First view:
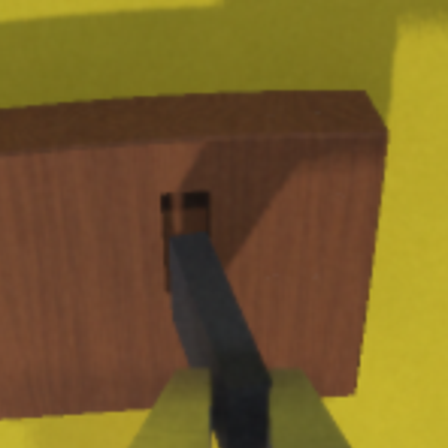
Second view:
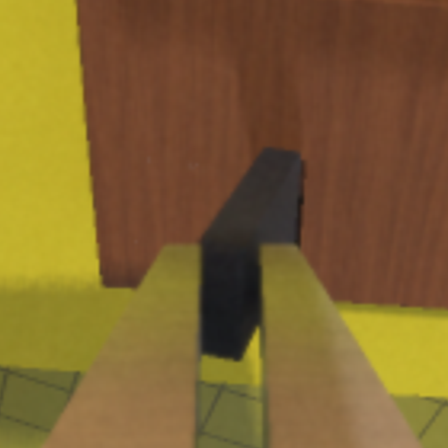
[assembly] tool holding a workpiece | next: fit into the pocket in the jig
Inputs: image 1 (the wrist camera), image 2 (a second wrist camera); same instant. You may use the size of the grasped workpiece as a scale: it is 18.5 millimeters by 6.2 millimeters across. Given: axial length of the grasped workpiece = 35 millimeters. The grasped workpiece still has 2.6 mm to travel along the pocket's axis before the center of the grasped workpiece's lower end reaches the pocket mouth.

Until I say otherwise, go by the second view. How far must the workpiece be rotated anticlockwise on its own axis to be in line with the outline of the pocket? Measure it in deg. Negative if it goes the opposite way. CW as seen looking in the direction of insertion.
0
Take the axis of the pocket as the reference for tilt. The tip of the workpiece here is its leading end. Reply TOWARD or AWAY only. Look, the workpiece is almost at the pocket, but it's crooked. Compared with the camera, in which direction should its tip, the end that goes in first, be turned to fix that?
TOWARD
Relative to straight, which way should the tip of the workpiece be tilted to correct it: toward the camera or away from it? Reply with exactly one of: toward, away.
toward
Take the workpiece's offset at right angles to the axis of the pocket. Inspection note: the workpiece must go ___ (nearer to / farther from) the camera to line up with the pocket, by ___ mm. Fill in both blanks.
Farther from, 4.1 mm
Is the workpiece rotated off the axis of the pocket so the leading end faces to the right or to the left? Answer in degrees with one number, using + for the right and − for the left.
11
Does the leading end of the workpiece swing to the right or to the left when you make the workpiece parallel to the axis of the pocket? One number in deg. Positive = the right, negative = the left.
-11
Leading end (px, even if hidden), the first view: (186, 272)
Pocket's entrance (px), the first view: (186, 243)
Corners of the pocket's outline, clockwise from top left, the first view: (160, 193), (209, 190), (211, 290), (165, 293)
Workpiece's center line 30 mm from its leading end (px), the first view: (239, 404)
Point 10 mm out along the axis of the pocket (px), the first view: (190, 277)
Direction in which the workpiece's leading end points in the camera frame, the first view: [-0.29, -0.77, 0.57]
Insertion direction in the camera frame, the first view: [-0.10, -0.73, 0.68]
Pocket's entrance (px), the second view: (279, 210)
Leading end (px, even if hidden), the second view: (281, 198)
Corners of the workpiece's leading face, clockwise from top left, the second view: (271, 150), (296, 154), (290, 243), (266, 239)
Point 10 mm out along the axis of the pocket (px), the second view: (276, 243)
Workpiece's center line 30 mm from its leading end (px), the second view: (230, 286)
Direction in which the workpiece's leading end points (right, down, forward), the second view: [0.29, -0.52, 0.80]
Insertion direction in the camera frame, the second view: [0.10, -0.64, 0.76]
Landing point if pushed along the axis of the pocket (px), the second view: (281, 190)
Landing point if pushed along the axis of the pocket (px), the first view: (186, 263)
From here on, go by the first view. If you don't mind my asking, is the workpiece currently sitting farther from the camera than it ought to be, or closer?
farther
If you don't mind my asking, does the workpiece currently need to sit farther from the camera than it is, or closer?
closer
